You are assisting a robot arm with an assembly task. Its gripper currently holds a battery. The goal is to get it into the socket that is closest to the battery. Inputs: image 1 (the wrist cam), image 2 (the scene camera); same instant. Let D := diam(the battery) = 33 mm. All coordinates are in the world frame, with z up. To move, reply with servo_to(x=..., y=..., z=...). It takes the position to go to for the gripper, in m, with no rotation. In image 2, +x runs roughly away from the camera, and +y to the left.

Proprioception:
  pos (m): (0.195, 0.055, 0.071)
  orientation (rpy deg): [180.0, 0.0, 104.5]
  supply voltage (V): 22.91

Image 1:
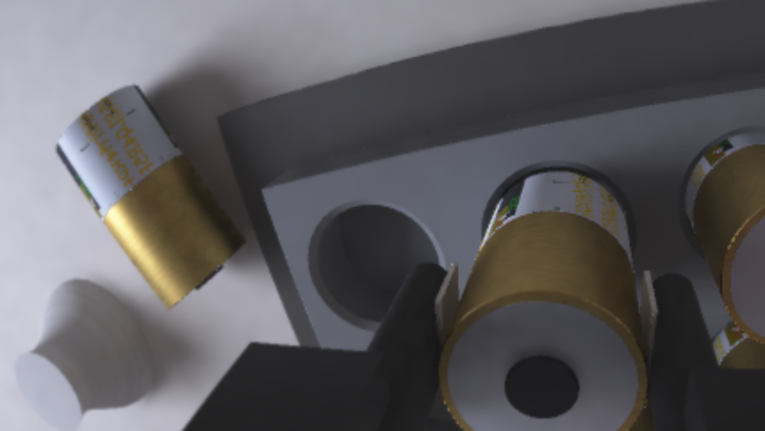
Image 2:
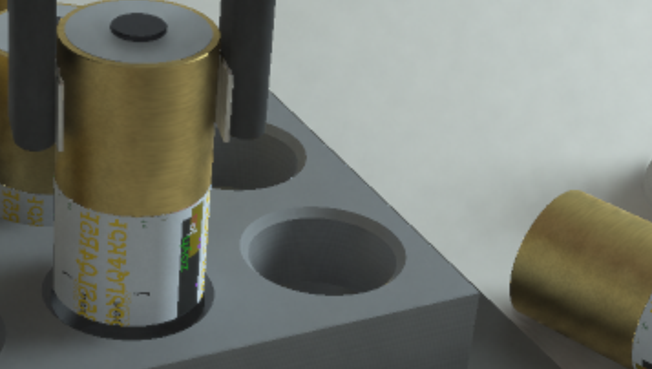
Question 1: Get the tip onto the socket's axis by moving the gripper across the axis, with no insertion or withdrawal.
servo_to(x=0.195, y=0.055, z=0.071)
